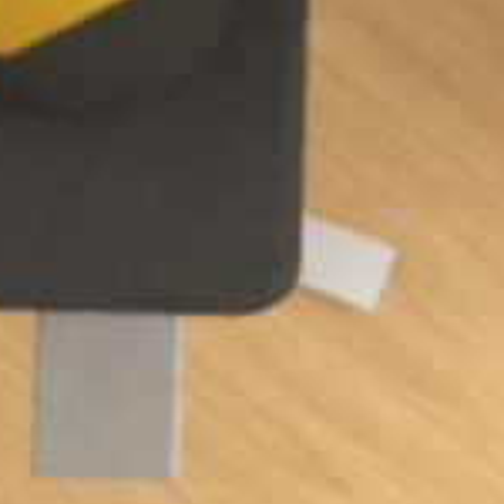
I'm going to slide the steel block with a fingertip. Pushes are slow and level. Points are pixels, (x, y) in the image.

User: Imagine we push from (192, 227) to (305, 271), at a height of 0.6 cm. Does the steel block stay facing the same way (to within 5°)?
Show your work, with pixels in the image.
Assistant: In the image, it goes mostly right.
The center of mass is at (329, 259).
The push's line passes below the center of mass.
Pushing right, below the center of mass, turns it counterclockwise.
Answer: No.
